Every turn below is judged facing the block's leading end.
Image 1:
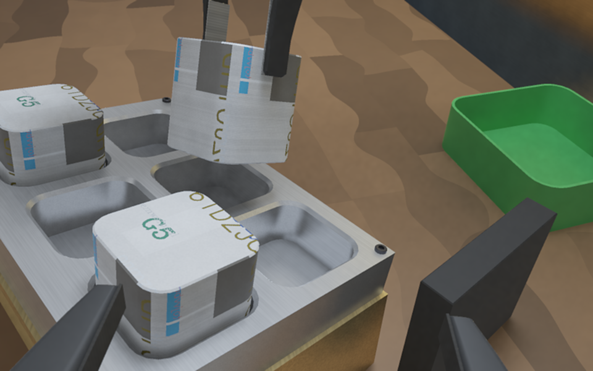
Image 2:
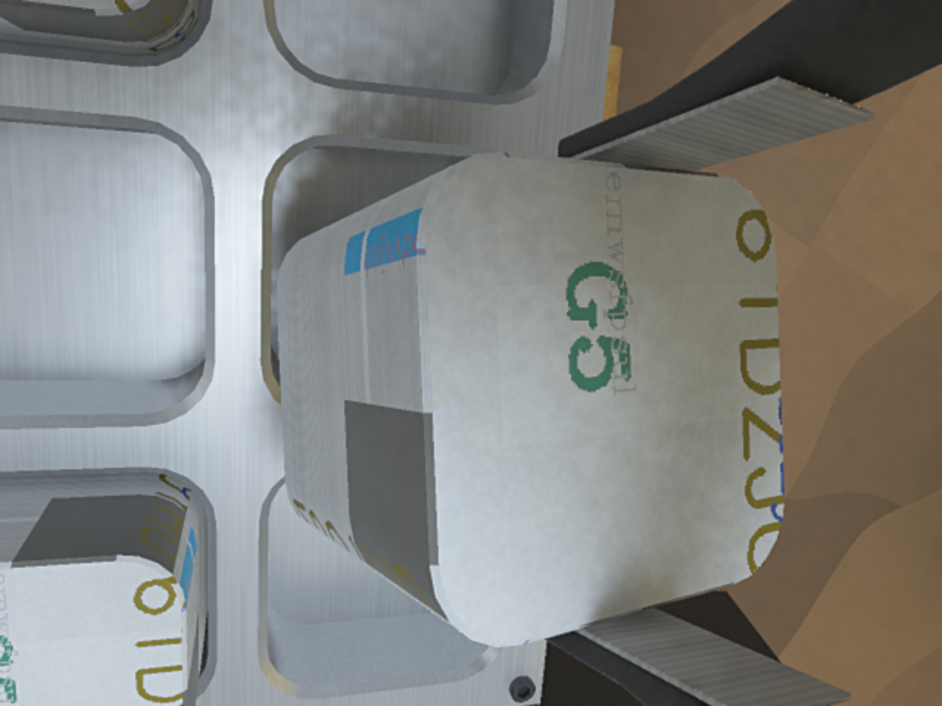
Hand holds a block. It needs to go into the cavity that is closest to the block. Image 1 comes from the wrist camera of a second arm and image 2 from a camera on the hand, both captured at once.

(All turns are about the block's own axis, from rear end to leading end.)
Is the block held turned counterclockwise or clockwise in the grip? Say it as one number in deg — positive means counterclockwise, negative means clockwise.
-6.7

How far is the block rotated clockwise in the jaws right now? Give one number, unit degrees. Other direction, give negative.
6.7
